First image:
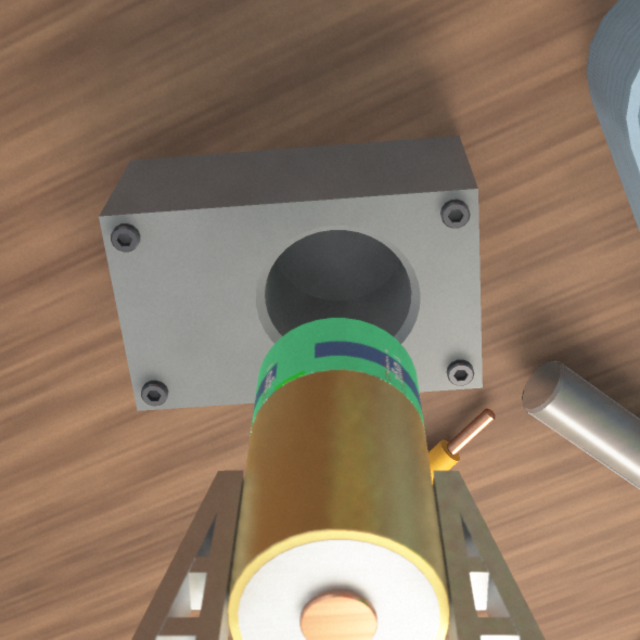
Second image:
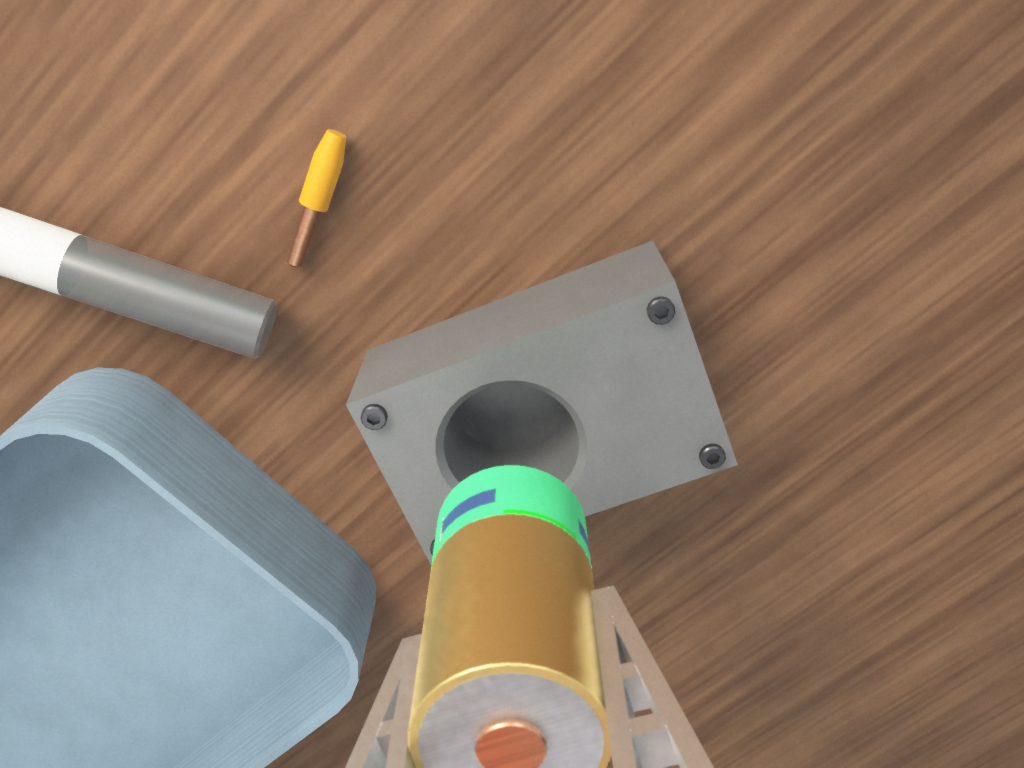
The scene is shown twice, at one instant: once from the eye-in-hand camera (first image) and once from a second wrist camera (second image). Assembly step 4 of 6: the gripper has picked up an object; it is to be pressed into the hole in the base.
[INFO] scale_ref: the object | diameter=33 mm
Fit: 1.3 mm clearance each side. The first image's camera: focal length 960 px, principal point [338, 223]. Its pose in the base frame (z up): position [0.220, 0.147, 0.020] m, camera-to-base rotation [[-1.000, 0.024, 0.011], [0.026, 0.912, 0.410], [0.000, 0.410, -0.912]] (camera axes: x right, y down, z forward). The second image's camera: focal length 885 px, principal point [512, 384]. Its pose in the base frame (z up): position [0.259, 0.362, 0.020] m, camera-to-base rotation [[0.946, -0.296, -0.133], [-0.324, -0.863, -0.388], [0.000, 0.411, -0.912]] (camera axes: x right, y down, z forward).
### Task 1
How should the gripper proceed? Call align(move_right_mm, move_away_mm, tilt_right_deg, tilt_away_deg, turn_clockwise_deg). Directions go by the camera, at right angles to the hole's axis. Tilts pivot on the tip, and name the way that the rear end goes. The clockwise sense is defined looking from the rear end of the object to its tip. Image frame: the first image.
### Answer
align(0.1, 0.0, 0, 0, 0)
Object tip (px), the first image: [337, 387]
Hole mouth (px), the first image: [338, 300]
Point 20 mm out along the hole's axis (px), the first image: [338, 344]
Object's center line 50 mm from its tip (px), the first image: [338, 564]
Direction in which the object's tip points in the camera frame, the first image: [0.00, -0.40, 0.91]
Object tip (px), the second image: [511, 528]
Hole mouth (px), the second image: [511, 449]
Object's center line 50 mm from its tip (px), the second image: [511, 694]
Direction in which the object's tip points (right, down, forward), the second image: [0.00, -0.42, 0.91]
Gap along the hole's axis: 37 mm
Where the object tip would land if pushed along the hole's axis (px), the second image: [511, 449]
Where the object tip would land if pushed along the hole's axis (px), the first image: [337, 300]
